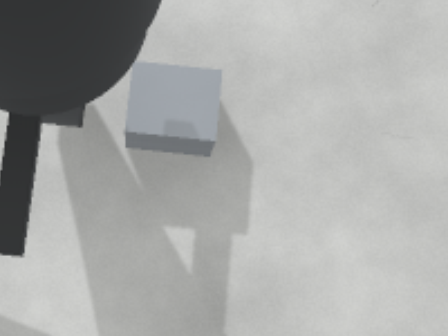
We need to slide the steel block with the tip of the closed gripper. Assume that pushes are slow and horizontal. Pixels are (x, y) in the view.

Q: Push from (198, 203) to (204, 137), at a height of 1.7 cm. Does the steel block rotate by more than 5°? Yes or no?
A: Yes
